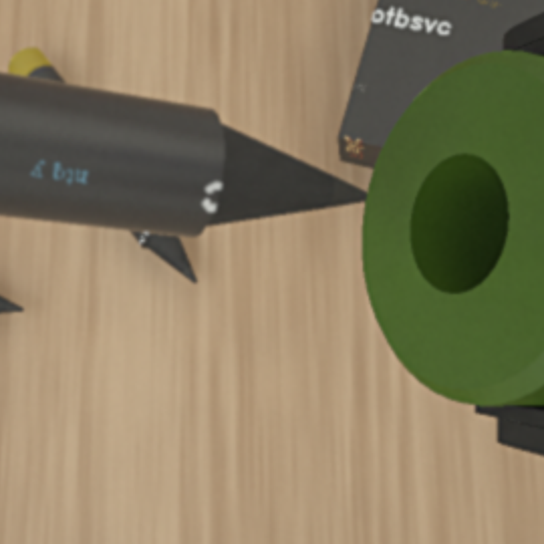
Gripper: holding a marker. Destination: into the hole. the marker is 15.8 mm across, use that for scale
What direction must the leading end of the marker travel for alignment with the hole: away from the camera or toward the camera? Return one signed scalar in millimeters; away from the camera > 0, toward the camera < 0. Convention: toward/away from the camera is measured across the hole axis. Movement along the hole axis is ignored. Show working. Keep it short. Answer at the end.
Leading end at (363, 196), hole at (455, 223)
Gap along the axis ≈ 11.1 mm
Pushed straight in, it lands at (430, 204)
Its miss has a component of 27.4 px away from the camera
Scale that way ≈ 5.08 px/mm
Offset = 27.4 / 5.08 = 5.4 mm
Answer: -5.4
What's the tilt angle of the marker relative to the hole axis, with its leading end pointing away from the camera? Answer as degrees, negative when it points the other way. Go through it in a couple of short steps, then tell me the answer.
If it were straight, the marker would be seen about 55° from end-on
It's seen about 60° from end-on
Its back end leans 60 - 55 = 5° away from the camera, so its leading end points toward the camera
Answer: -5
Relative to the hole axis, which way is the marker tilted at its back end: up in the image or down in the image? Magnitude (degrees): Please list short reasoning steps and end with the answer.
Leading end at (363, 196)
30 mm back along its center line: (143, 165)
If it were straight, that would be at (149, 170)
The difference has a component of 4.8 px up in the image
At about 8.58 px/mm, that's 4.8 / 8.58 = 0.6 mm
Its back end leans asin(0.6 / 30) = 1° that way, so its leading end points down in the image
Answer: Up, 1°
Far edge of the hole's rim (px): (410, 217)
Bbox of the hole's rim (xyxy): [410, 153, 509, 293]
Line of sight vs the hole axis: 48°
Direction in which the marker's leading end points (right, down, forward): [0.94, 0.10, 0.34]
